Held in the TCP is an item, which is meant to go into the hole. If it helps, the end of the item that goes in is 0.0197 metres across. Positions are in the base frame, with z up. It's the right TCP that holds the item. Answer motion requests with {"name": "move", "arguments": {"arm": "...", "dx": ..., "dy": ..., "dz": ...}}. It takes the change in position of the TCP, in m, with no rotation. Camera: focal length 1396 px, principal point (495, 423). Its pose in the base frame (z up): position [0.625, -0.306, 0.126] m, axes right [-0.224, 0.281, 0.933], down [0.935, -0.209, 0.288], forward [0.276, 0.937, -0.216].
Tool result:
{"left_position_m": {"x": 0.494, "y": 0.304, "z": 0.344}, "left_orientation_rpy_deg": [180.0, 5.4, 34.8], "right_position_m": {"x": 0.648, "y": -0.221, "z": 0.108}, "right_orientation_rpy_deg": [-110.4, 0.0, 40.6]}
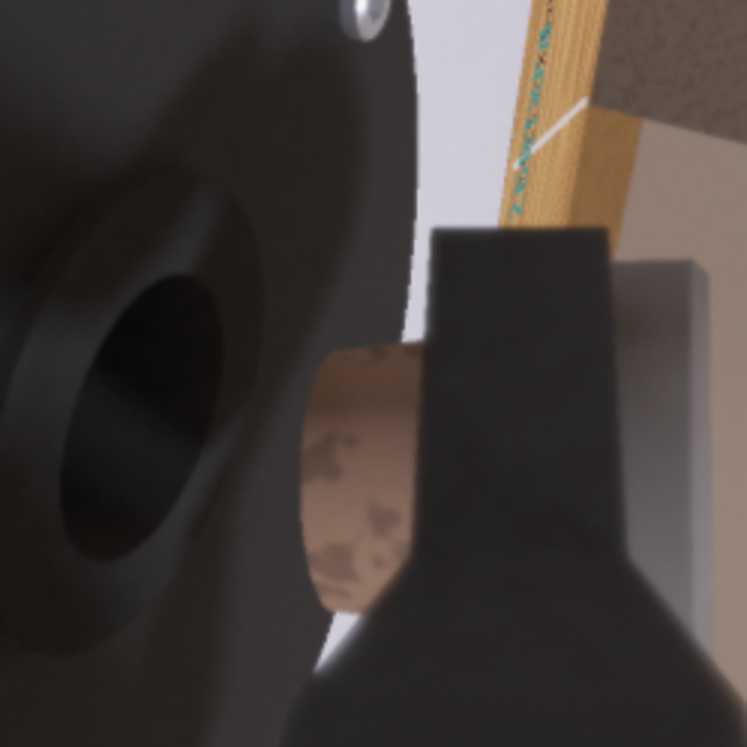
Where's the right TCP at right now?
{"x": 0.648, "y": -0.221, "z": 0.108}

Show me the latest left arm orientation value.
[180.0, 5.4, 34.8]

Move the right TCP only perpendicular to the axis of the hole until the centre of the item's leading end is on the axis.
{"name": "move", "arguments": {"arm": "right", "dx": 0.000, "dy": 0.000, "dz": 0.000}}

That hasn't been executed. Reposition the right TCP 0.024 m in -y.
{"name": "move", "arguments": {"arm": "right", "dx": 0.000, "dy": -0.024, "dz": 0.000}}
